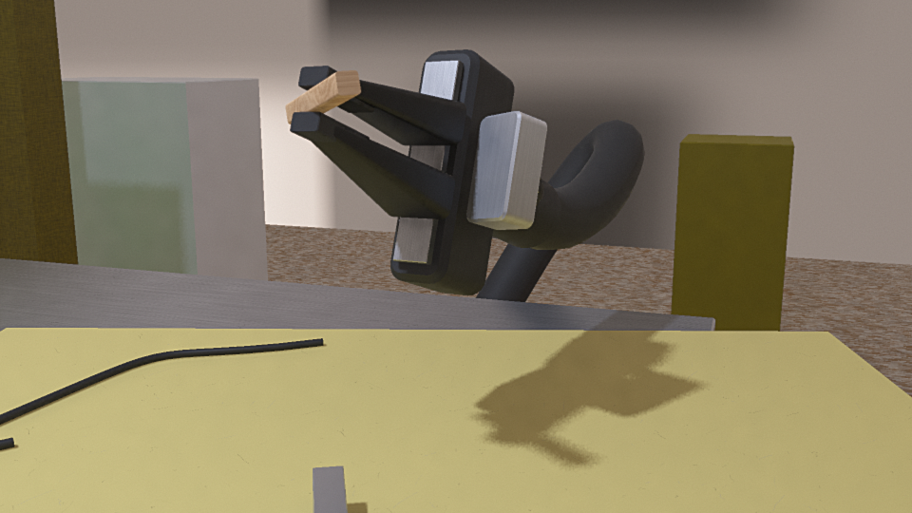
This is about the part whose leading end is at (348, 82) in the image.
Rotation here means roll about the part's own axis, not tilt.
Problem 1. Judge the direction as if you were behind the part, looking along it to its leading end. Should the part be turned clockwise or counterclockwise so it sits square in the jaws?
Counterclockwise
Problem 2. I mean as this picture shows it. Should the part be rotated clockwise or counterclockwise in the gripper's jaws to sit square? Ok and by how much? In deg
Clockwise, 20 degrees
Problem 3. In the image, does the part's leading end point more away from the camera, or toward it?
Toward
